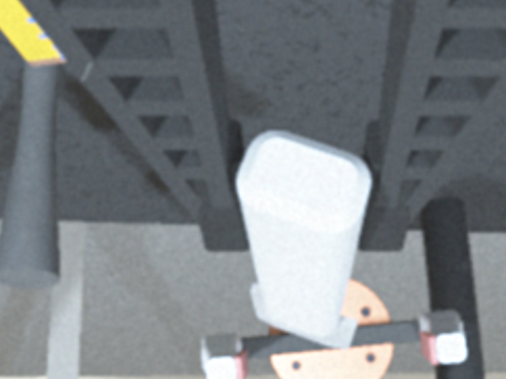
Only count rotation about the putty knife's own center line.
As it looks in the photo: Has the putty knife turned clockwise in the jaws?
Yes
